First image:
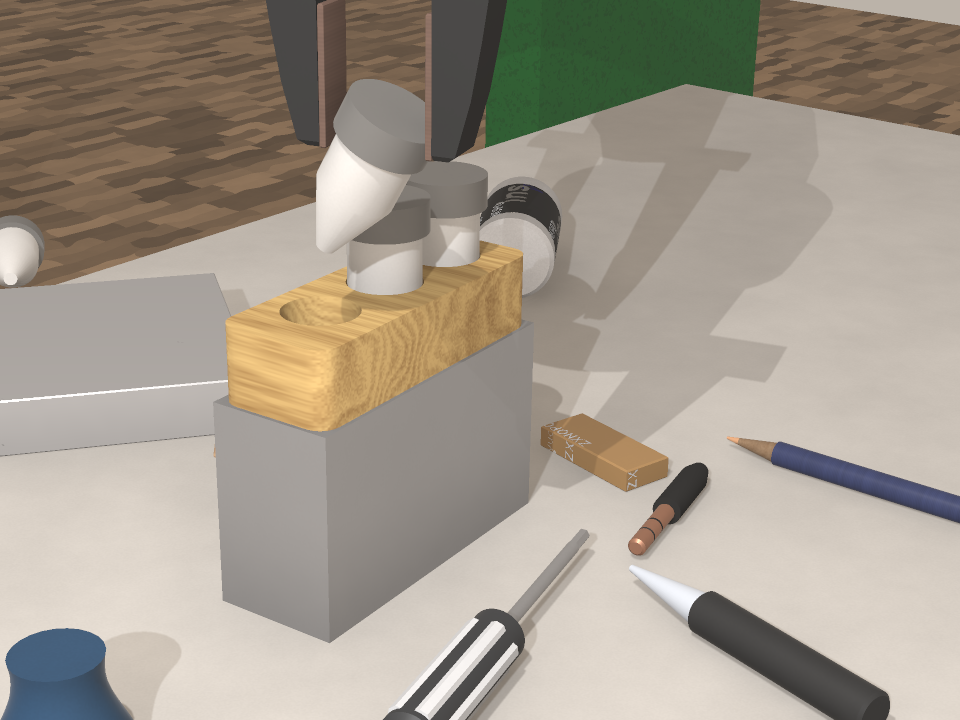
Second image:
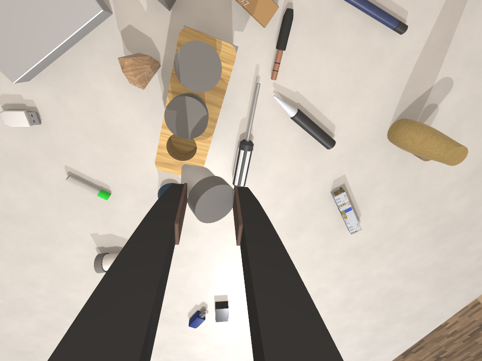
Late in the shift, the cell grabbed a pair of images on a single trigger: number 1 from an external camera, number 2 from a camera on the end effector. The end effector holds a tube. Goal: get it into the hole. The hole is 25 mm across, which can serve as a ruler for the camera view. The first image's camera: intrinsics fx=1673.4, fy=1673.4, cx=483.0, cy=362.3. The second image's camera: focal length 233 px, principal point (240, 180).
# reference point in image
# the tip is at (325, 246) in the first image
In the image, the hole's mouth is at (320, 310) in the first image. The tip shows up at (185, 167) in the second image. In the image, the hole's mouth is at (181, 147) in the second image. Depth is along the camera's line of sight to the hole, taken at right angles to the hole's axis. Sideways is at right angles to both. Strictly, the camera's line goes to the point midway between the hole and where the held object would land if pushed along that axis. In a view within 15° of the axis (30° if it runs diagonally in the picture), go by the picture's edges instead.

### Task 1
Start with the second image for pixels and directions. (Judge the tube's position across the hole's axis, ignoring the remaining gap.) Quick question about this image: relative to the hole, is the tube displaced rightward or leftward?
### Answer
It's displaced rightward.
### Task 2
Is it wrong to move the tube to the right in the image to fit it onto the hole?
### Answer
Yes
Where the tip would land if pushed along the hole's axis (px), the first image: (326, 321)
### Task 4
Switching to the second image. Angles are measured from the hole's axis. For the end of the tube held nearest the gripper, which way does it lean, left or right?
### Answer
right
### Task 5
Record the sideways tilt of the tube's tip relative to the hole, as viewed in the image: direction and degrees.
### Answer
Left, 28.4°
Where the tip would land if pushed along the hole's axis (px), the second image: (188, 155)
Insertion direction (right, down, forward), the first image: [-0.02, 0.92, 0.39]
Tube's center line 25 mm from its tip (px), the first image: (359, 180)
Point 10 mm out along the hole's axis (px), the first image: (320, 279)
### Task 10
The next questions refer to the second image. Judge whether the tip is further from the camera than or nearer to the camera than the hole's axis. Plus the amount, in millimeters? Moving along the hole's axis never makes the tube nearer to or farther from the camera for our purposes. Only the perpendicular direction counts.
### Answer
5.4 mm further
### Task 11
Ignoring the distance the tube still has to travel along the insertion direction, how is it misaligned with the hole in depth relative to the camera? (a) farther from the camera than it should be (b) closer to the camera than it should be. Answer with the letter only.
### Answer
a
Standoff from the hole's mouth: 23.5 mm
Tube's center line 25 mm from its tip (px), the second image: (199, 184)
